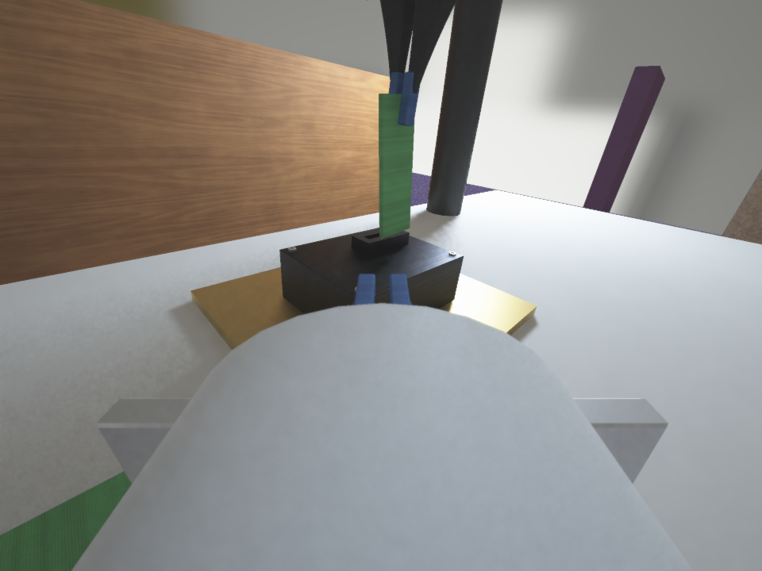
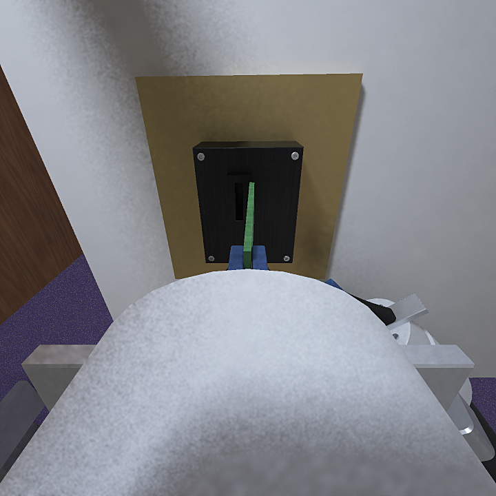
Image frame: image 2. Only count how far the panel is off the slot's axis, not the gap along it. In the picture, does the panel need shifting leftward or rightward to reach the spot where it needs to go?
It needs shifting leftward.
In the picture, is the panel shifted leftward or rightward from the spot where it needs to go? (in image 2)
It's shifted rightward.
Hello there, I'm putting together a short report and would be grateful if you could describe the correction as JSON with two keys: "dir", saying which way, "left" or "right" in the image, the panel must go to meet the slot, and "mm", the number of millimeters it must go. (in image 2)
{"dir": "left", "mm": 9}
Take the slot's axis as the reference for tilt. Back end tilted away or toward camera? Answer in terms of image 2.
away
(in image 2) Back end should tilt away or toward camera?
toward
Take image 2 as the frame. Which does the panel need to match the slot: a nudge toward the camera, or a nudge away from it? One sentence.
It needs a nudge away from the camera.
